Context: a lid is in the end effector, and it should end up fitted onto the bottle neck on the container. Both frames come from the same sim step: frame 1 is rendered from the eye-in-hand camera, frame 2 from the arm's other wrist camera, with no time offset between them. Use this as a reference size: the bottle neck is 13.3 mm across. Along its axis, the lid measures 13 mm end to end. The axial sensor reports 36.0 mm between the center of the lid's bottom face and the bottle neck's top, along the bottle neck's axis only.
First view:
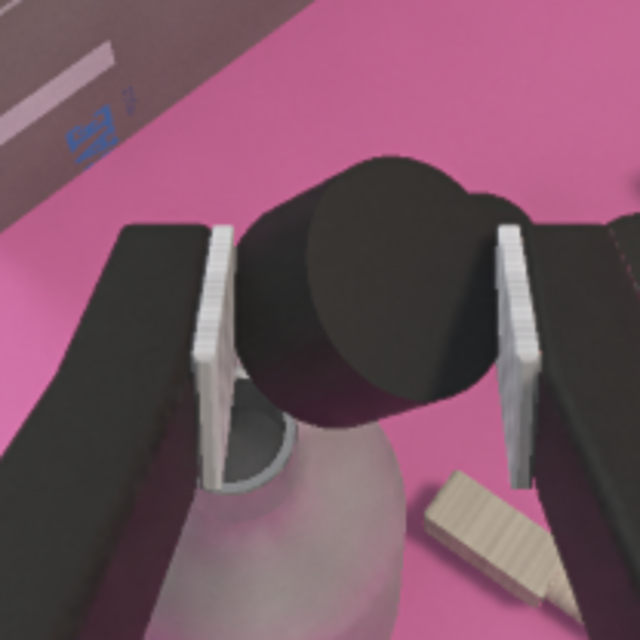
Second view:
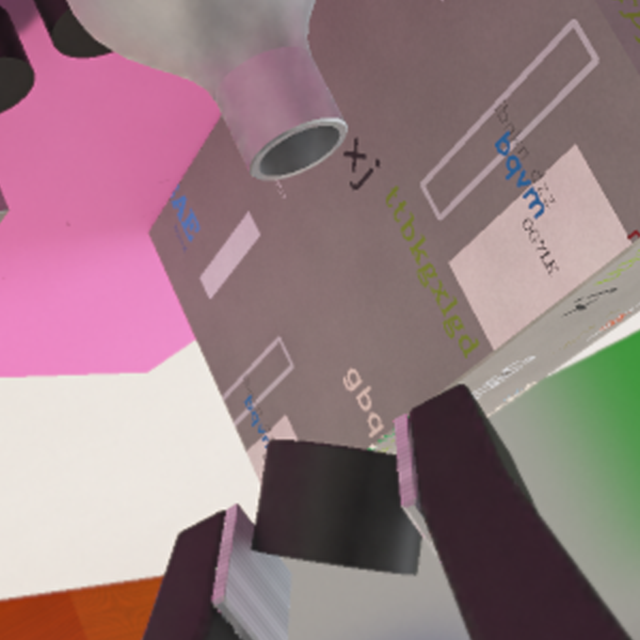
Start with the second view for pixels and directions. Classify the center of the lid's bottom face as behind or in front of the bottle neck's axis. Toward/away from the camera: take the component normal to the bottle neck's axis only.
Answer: Behind

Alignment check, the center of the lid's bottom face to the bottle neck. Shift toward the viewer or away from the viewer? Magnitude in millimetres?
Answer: Toward, 1.1 mm

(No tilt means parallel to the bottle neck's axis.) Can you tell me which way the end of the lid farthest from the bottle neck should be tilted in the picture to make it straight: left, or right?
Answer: Right

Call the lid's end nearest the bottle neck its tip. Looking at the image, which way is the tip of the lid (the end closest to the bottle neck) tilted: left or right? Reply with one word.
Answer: right

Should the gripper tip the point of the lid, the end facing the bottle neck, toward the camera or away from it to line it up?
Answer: Away from it

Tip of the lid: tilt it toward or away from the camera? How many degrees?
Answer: Away, 3°
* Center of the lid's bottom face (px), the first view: (324, 312)
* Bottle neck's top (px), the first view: (231, 429)
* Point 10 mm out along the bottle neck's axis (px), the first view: (224, 397)
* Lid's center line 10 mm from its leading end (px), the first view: (393, 283)
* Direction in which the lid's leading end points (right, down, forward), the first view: [-0.55, 0.35, 0.76]
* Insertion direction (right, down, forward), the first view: [0.00, 0.51, 0.86]
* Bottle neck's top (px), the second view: (299, 151)
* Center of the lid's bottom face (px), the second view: (349, 452)
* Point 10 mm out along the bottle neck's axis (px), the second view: (333, 220)
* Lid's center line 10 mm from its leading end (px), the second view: (337, 538)
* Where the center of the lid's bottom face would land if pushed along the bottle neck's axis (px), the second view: (226, 190)
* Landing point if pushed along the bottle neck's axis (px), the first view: (332, 441)
